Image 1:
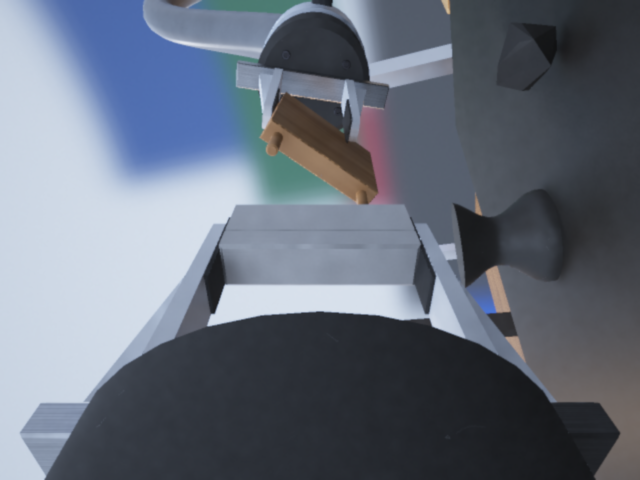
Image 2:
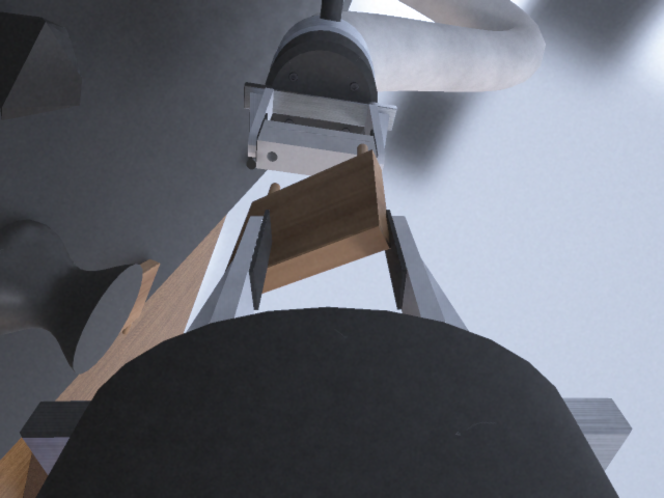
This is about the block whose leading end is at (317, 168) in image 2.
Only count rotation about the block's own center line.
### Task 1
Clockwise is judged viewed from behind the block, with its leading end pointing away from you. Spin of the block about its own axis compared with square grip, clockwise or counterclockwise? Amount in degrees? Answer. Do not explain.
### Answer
counterclockwise, 26.5 deg

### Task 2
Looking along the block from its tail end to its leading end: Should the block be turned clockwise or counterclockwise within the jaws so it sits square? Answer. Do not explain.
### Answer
clockwise

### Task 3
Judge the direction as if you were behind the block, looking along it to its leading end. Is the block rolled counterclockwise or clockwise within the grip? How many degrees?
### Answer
counterclockwise, 26.5 deg
